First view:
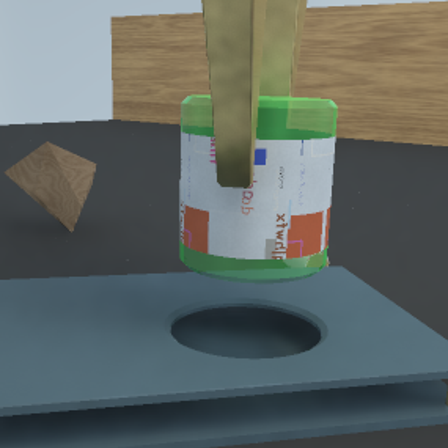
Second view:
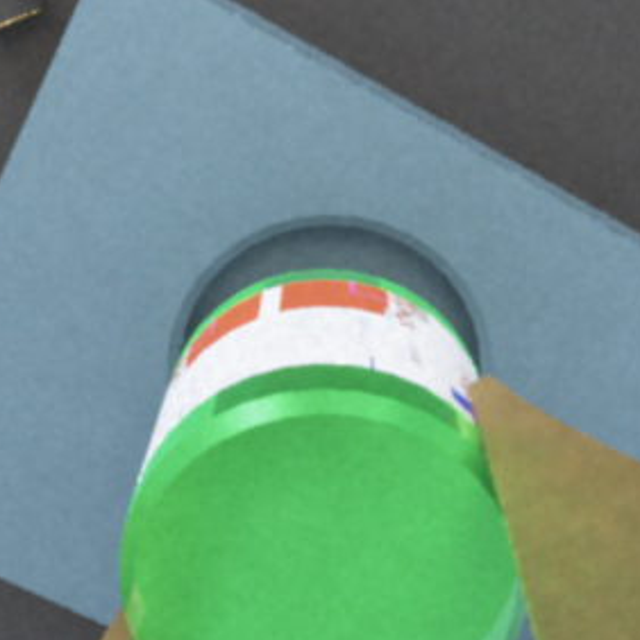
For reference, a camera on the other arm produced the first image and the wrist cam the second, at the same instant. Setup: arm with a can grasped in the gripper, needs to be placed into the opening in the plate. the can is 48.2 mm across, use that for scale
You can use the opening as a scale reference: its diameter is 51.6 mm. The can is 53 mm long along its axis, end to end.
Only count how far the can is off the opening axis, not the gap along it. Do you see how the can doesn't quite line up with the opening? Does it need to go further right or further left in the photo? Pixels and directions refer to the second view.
It needs to go further right.

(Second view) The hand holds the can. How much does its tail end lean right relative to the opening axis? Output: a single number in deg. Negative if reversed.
0

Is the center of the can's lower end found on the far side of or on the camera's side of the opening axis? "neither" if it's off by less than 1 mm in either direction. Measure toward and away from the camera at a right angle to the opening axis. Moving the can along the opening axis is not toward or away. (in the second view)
Camera's side

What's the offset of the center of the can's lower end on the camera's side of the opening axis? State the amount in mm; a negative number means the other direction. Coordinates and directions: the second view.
1.3
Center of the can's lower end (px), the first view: (252, 263)
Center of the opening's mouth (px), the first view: (245, 324)
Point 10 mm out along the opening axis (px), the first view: (246, 296)
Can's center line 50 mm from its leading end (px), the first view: (258, 108)
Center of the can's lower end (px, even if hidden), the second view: (325, 417)
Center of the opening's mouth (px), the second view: (329, 375)
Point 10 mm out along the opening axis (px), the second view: (330, 397)
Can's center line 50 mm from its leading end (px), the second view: (325, 577)
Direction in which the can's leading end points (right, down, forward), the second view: [0.00, -0.40, 0.92]
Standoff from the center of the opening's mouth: 22.1 mm
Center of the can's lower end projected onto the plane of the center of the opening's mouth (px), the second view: (325, 368)
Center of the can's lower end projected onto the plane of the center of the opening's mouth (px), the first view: (249, 325)

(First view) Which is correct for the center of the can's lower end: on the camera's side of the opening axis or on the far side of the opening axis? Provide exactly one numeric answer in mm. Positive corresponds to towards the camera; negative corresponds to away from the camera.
0.4

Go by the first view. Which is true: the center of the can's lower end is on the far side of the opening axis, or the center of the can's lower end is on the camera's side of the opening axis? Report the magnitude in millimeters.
Camera's side, 0.4 mm
